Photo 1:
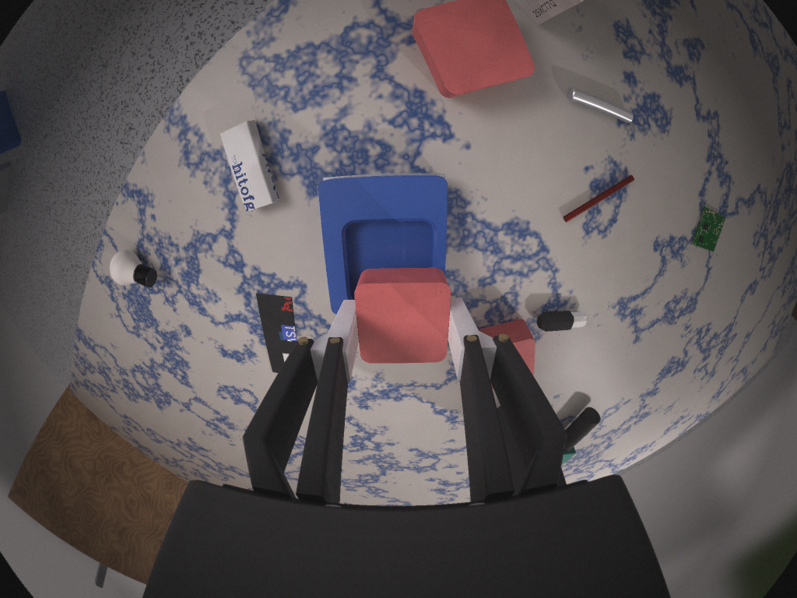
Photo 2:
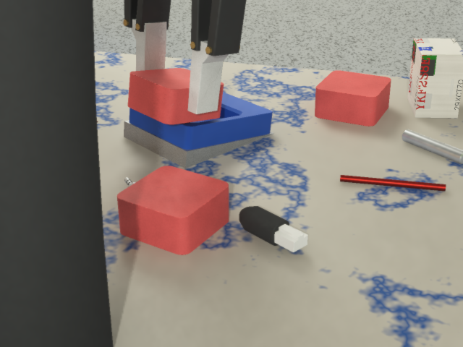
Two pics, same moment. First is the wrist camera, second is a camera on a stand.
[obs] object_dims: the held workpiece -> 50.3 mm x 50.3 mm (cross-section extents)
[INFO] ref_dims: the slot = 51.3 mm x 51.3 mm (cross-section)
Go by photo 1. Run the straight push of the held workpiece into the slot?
Not yet. Shift the held workpiece 8.4 mm to the left and 25.9 mm toward the viewer. Then push it straight in.
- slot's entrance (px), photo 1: (390, 264)
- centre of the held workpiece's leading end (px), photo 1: (402, 306)
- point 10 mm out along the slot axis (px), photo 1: (389, 270)
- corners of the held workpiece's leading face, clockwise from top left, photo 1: (359, 268), (444, 267), (441, 340), (365, 341)
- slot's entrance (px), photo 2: (195, 108)
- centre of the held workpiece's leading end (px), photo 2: (173, 111)
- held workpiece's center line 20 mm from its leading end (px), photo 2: (176, 84)
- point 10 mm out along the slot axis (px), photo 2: (196, 95)
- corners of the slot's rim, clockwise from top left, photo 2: (146, 103), (199, 95), (244, 113), (190, 122)
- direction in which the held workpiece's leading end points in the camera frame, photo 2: [-0.12, 0.93, 0.34]
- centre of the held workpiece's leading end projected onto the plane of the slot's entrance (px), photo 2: (173, 115)
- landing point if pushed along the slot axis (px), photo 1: (402, 304)
